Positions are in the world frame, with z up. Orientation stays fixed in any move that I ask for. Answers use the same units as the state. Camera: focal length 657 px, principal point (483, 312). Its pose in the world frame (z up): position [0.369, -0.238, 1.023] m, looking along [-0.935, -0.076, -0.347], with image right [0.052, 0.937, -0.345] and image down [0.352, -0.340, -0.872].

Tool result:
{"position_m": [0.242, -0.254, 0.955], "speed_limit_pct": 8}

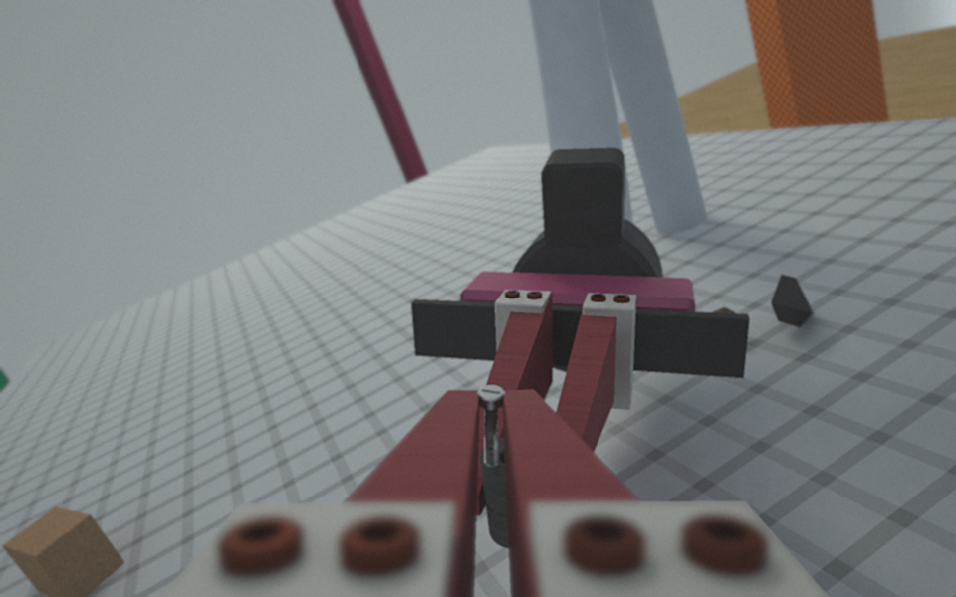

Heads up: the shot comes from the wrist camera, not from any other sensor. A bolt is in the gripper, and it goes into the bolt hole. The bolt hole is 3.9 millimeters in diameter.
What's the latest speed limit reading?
8%
